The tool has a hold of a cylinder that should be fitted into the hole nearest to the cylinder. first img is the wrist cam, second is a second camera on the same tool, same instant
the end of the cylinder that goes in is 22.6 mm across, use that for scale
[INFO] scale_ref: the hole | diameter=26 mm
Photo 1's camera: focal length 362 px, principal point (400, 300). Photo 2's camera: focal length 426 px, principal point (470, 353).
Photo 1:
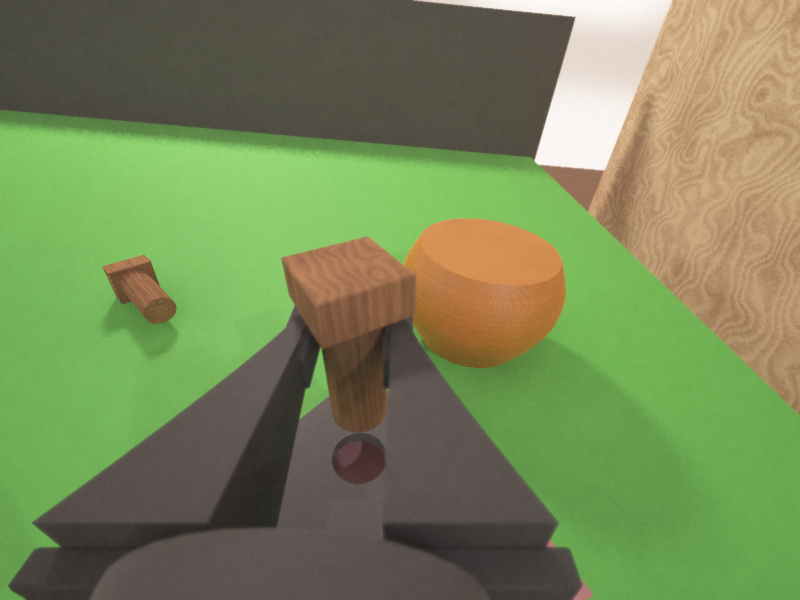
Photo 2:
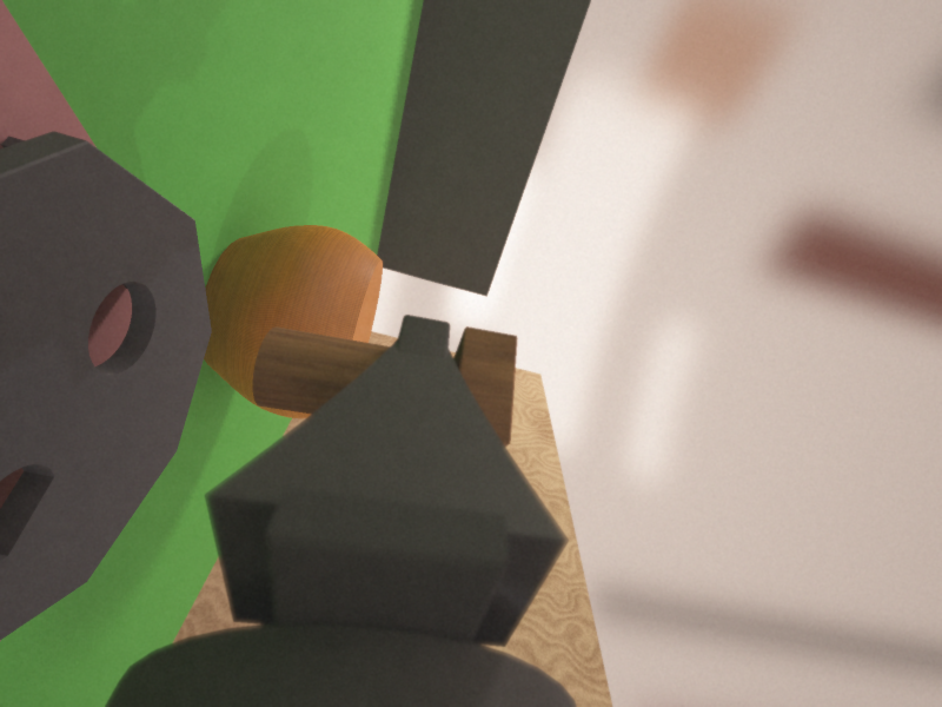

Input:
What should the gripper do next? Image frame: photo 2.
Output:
Swing the cylinder's tail end 4° toward the bottom of the picture and 2° further from the camera, pivoting on its tip. Move the cylinder 1.3 mm toward the top of the picture and 1.8 mm further from the camera. Then slide it straight in.
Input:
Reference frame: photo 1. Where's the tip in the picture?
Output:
(359, 408)
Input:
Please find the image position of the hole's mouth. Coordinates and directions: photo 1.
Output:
(359, 456)
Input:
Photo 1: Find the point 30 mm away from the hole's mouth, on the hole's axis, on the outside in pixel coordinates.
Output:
(360, 417)
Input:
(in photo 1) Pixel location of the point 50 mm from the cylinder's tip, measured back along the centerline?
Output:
(350, 310)
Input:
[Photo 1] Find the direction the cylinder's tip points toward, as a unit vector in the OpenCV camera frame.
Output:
[0.00, 0.82, 0.57]
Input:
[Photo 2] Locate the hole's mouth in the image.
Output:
(125, 328)
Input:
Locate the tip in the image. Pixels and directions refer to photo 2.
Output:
(269, 366)
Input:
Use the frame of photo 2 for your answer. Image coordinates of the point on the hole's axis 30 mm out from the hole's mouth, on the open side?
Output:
(240, 354)
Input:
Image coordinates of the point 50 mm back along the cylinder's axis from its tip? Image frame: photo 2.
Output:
(444, 394)
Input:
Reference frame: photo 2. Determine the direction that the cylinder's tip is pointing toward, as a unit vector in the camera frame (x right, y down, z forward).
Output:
[-0.98, -0.17, -0.12]
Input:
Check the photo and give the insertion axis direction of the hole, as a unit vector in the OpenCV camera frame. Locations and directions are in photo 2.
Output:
[-0.96, -0.24, -0.15]
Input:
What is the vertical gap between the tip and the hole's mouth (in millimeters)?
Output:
39.0 mm
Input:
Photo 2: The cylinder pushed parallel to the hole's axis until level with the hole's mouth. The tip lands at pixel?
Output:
(120, 331)
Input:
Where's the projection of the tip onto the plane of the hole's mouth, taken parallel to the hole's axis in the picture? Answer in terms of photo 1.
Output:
(358, 461)
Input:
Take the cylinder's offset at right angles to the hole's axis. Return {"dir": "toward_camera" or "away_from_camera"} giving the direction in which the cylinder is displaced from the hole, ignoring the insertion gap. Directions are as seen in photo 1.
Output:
{"dir": "toward_camera"}
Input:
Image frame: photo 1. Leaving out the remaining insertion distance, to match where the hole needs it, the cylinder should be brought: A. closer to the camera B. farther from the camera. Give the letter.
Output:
B
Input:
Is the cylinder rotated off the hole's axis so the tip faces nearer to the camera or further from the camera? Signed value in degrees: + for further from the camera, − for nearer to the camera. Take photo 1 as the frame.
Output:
-1
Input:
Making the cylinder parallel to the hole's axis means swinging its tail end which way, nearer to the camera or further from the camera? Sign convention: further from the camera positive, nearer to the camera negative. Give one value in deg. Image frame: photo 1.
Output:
-1
